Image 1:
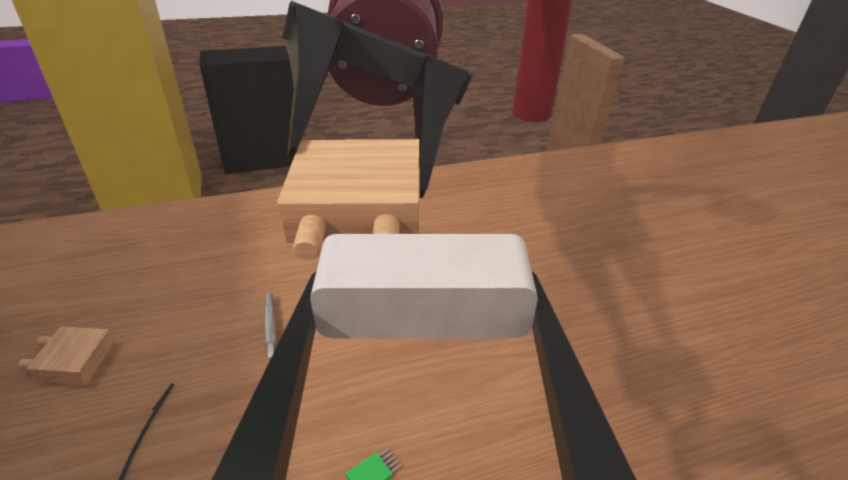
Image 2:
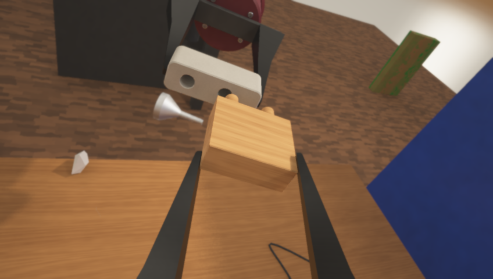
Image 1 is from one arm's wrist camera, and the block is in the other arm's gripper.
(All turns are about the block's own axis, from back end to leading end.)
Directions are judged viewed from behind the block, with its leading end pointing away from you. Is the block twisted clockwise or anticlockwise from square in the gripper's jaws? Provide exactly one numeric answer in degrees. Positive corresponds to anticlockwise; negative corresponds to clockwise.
-22
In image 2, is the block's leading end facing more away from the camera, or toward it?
away
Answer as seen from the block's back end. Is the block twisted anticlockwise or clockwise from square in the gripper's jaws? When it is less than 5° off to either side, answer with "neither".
clockwise
